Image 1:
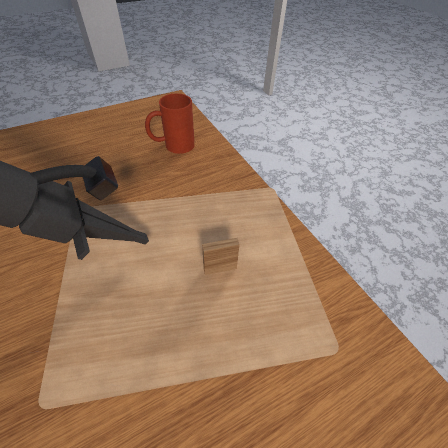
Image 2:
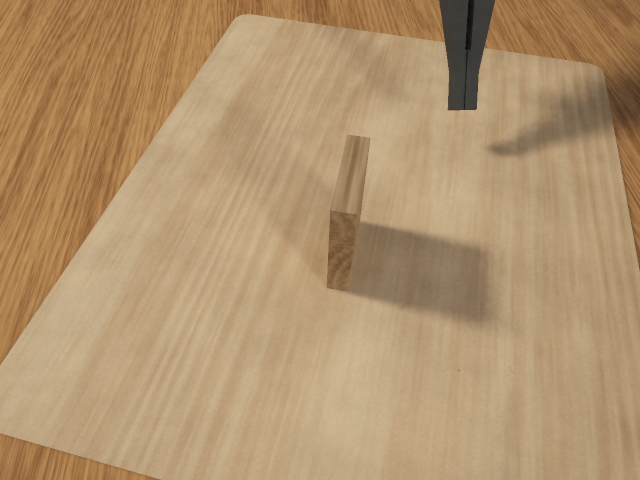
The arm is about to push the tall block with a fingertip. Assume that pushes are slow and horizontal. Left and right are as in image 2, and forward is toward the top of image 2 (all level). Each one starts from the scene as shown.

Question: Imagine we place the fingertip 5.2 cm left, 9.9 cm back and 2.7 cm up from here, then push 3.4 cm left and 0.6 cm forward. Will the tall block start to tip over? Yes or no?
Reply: Yes

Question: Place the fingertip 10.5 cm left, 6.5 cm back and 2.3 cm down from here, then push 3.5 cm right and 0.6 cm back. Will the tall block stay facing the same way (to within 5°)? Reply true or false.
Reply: false

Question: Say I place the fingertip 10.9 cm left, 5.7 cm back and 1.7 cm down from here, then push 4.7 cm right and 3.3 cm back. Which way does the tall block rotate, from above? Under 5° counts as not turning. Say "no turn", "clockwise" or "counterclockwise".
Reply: clockwise

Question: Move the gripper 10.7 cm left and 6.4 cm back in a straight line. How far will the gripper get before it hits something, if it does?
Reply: All the way
